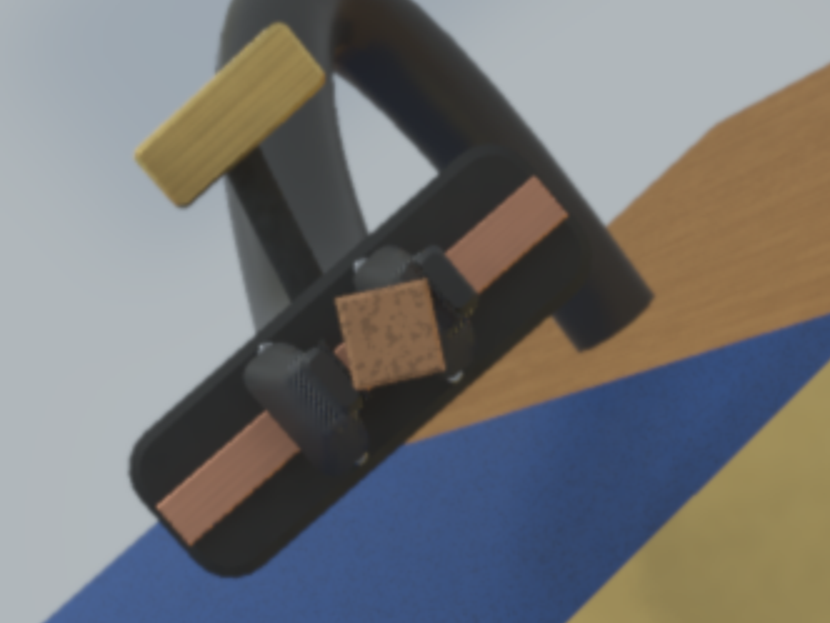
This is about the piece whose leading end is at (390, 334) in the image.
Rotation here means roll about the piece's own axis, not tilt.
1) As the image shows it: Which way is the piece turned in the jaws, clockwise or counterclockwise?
Clockwise
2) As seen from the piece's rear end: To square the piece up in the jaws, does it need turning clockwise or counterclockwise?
Clockwise
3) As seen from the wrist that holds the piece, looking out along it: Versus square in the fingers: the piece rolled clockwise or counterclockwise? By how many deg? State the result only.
Counterclockwise, 28.6 degrees
